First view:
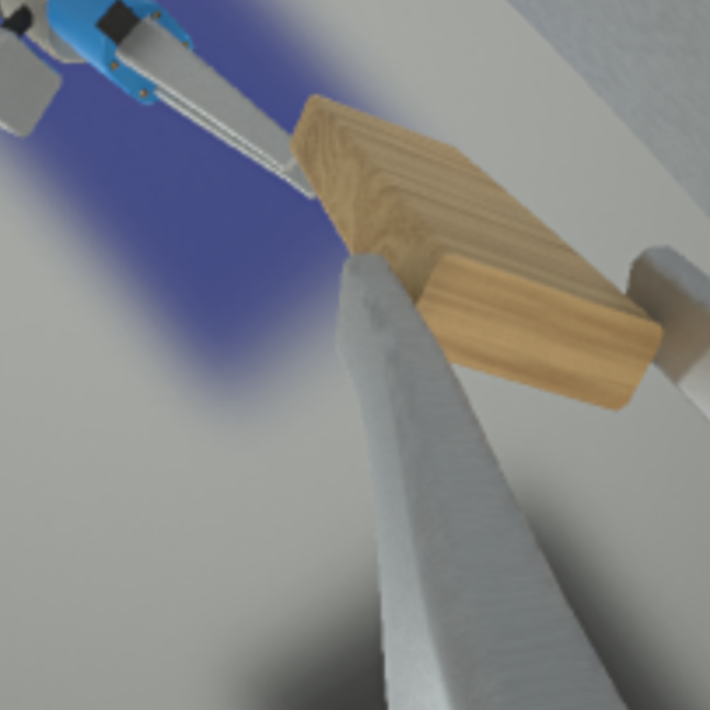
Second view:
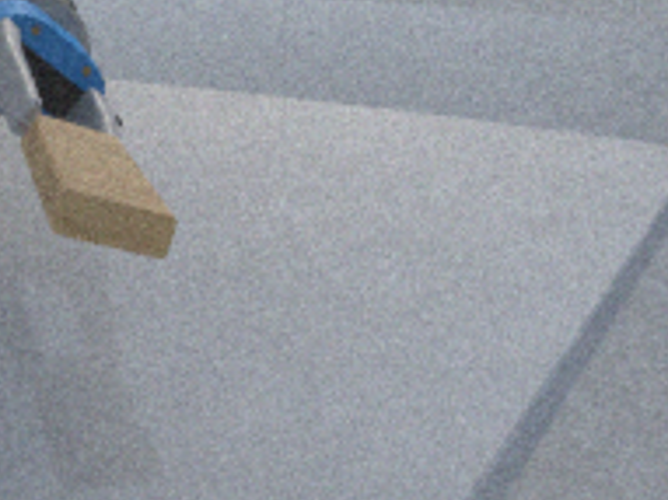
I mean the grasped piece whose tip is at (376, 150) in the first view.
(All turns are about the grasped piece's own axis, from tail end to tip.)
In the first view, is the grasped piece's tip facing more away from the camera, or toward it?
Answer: Away

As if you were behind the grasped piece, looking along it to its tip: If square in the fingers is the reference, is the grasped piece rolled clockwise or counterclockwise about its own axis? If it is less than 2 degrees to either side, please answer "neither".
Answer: Clockwise

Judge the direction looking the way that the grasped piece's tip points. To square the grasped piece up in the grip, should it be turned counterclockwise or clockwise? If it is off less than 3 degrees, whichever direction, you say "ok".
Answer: Counterclockwise

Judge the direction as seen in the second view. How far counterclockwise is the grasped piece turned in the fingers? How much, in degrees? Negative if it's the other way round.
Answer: 19
